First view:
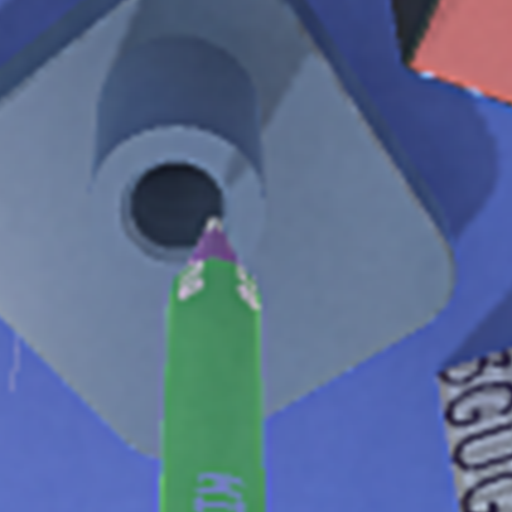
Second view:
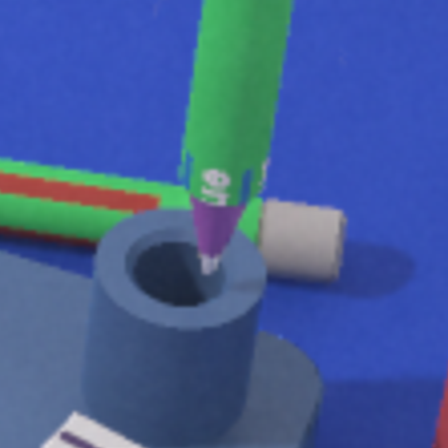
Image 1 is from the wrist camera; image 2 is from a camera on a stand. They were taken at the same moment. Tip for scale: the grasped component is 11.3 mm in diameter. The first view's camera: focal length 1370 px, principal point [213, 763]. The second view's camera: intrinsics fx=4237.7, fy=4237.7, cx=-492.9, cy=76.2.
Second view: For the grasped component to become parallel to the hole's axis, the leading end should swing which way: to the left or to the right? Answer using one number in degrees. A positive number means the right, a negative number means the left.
0

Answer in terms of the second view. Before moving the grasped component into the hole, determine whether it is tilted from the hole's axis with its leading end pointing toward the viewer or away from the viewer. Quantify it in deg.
toward, 1 degree

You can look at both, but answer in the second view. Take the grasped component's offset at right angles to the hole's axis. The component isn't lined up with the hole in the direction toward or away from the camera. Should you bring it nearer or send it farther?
Farther

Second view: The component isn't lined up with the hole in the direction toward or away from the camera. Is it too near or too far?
Too near
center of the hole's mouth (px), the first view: [177, 212]
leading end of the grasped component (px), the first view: [214, 221]
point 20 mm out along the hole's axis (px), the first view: [175, 301]
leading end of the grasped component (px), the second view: [207, 272]
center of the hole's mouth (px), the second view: [180, 267]
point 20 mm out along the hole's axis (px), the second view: [195, 162]
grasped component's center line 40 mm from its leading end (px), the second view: [240, 52]
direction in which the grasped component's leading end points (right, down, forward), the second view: [0.00, 0.75, 0.67]
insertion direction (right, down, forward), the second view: [0.01, 0.73, 0.68]
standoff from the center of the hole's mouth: 3.1 mm
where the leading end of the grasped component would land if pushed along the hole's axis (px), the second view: [205, 288]
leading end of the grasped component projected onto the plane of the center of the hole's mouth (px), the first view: [214, 208]

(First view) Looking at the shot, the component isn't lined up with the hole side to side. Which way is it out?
Right
